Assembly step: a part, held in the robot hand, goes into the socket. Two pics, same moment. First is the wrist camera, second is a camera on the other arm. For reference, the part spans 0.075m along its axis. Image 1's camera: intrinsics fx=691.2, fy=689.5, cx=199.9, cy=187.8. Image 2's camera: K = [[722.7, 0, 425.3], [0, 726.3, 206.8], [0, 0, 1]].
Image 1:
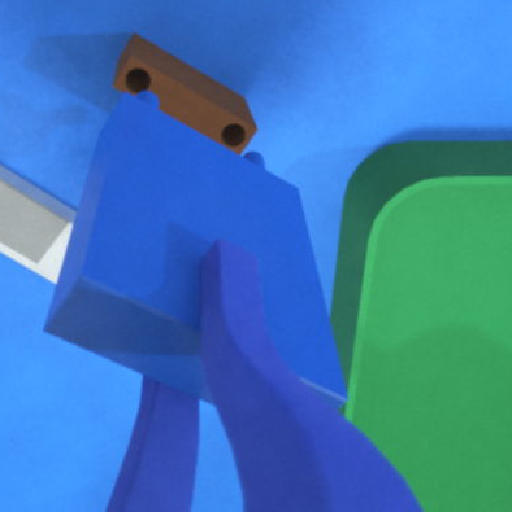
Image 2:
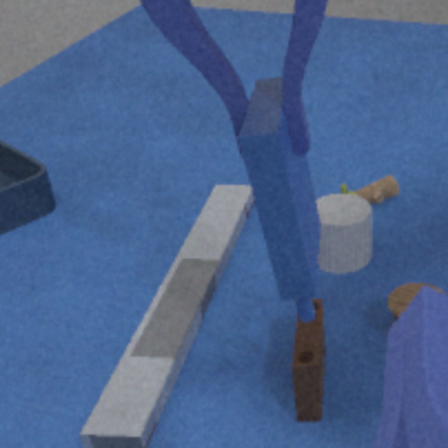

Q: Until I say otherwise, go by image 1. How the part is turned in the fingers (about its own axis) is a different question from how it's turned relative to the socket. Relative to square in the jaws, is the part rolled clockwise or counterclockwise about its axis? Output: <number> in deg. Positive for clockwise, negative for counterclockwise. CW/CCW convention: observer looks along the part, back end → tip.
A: 0

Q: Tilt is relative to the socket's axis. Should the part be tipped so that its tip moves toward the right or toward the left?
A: Its tip should move toward the left.

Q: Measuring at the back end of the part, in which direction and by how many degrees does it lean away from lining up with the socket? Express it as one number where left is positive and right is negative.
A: +4°

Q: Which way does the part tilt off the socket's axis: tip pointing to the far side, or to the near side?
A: near side

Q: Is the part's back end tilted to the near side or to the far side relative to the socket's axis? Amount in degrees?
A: 6° to the far side

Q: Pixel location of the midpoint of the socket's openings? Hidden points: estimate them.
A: [186, 108]

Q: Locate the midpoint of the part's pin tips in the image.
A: [200, 131]

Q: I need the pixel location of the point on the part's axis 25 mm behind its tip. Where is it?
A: [200, 186]

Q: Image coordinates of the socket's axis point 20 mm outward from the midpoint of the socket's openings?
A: [190, 134]

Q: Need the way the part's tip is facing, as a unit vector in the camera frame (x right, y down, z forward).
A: [0.00, -0.51, 0.86]

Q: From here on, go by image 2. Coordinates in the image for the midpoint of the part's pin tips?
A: [310, 291]

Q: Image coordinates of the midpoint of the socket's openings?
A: [308, 330]

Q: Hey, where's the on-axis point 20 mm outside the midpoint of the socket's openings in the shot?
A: [305, 288]

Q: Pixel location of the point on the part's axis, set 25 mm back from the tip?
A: [296, 235]

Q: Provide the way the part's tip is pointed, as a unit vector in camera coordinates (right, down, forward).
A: [0.10, 0.84, 0.53]

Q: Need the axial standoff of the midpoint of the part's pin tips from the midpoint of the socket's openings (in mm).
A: 19.8

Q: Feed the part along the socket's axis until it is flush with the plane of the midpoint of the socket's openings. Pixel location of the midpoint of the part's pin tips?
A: [312, 333]

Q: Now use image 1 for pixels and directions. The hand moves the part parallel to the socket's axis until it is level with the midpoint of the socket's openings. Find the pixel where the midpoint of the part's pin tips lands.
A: [195, 106]

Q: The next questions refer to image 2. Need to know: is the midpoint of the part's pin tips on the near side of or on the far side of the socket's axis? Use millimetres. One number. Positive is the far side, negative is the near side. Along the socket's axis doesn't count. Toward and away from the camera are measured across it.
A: -1.9
